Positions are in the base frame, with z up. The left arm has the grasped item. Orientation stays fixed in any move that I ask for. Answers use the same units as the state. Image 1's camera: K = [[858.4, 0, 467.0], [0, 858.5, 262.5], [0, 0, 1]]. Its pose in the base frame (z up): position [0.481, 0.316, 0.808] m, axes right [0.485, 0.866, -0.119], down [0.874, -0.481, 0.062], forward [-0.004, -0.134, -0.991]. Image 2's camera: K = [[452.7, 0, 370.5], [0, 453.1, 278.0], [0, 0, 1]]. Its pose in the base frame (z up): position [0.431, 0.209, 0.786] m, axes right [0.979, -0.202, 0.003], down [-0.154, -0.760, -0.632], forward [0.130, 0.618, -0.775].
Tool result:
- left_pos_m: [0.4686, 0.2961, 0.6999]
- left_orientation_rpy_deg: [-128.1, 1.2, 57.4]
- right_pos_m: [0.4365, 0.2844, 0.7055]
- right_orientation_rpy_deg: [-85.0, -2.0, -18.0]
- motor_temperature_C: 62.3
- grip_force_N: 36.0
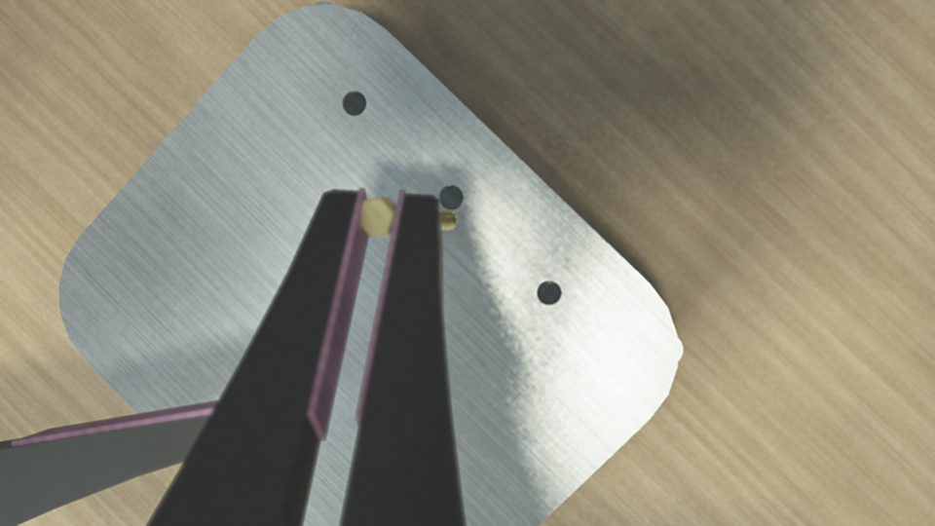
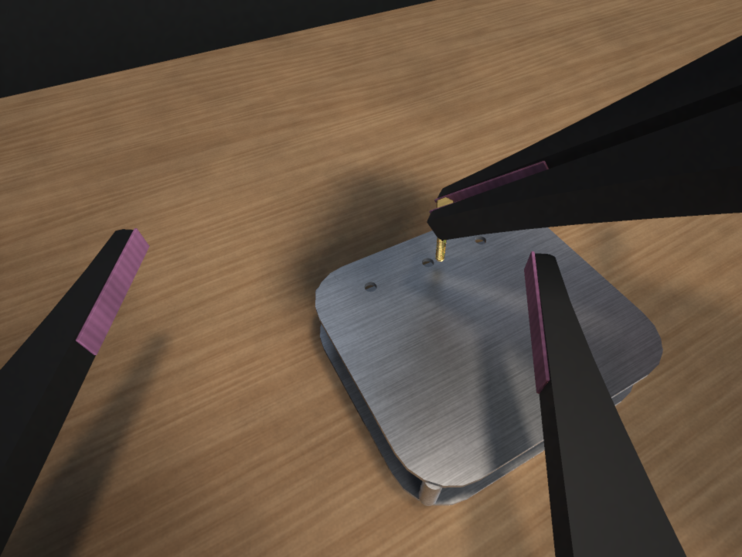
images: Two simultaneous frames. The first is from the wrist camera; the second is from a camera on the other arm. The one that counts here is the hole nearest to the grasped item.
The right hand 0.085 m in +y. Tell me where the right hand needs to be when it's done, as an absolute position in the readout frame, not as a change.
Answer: [0.4365, 0.3694, 0.7055]
